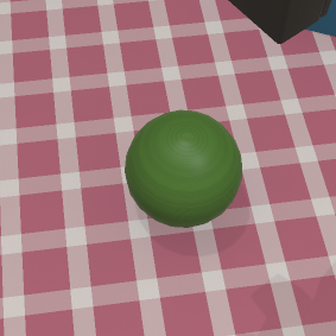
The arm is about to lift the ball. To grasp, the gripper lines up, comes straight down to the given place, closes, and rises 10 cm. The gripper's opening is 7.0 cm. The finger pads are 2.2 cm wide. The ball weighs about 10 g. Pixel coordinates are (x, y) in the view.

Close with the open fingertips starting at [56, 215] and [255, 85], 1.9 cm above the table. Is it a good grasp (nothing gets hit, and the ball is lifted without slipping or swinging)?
Yes.
